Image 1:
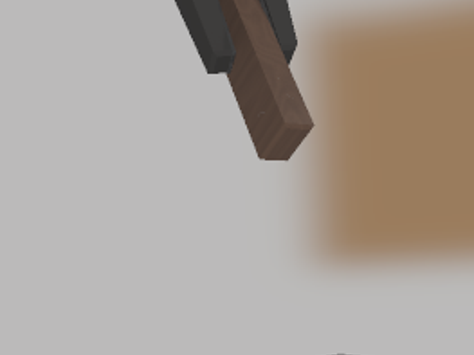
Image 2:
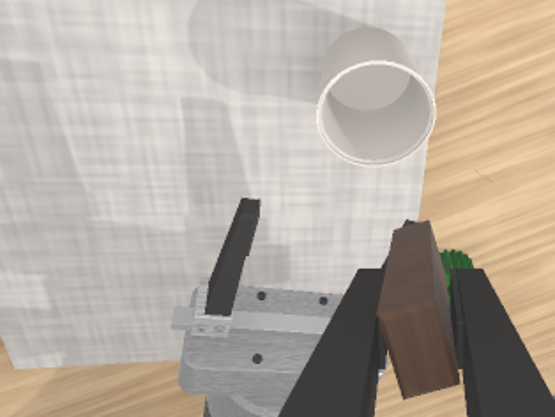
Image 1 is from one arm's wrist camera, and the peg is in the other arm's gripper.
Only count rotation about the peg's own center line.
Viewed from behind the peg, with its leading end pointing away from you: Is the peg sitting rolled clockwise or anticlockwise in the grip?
anticlockwise

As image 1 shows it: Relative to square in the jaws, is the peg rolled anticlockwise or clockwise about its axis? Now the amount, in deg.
clockwise, 16°

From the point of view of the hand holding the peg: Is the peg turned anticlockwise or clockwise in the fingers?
anticlockwise

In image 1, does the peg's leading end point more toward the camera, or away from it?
toward
